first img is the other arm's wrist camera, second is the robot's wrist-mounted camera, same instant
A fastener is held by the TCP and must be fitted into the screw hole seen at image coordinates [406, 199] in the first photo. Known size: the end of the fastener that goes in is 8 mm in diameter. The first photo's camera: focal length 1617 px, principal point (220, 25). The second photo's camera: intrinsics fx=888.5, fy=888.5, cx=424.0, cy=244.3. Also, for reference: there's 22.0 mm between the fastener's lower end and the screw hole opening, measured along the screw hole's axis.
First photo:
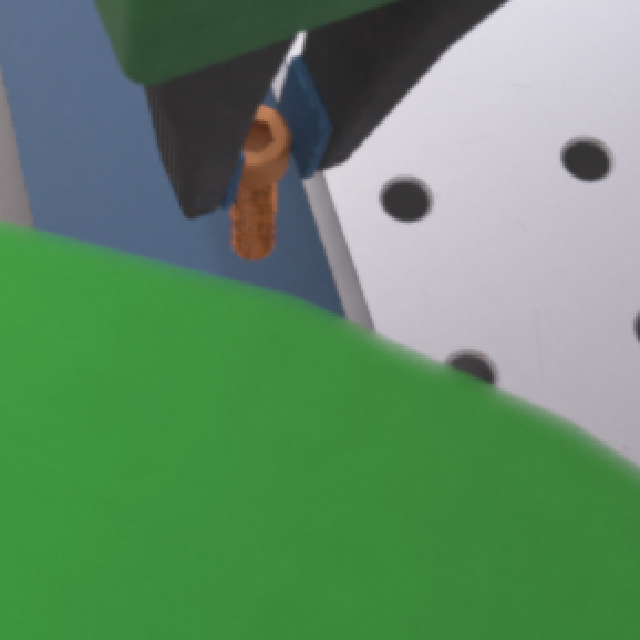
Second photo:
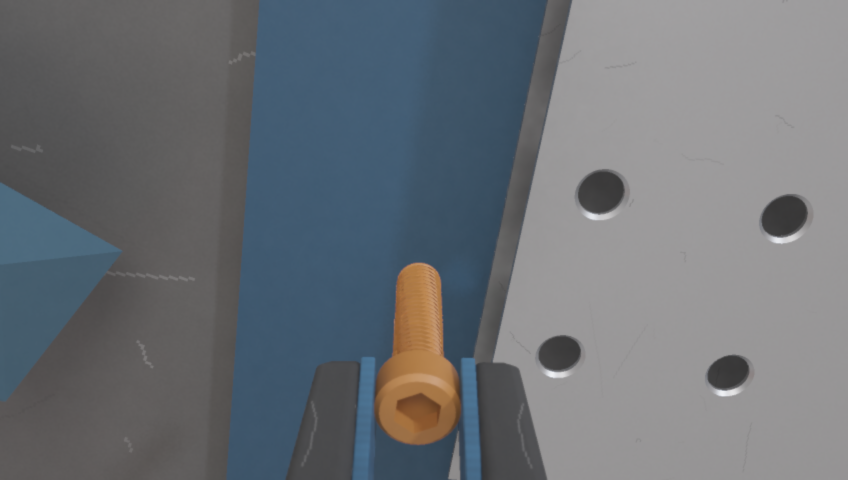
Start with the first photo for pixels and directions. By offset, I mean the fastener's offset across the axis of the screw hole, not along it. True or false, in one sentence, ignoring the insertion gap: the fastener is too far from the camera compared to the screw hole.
False, it is not too far from the camera.
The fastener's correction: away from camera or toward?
Away from the camera.
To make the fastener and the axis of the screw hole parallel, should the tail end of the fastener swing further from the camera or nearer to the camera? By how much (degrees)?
Further, 1°
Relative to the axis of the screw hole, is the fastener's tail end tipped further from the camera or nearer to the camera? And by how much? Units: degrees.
Nearer, 1°
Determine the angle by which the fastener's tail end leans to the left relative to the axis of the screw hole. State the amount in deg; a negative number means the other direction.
1
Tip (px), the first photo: (252, 242)
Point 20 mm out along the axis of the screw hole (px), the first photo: (417, 148)
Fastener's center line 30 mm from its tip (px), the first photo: (252, 162)
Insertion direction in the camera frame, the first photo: [-0.01, 0.57, 0.82]
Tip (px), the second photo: (418, 281)
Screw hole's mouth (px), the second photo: (602, 194)
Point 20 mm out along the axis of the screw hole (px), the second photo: (625, 238)
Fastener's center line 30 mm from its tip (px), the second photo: (417, 377)
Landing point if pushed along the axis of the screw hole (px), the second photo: (416, 229)
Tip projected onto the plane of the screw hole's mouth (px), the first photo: (249, 294)
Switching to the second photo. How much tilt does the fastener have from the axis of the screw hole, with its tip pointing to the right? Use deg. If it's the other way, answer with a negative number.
2
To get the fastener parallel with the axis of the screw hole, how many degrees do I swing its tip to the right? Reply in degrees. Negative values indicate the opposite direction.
-2
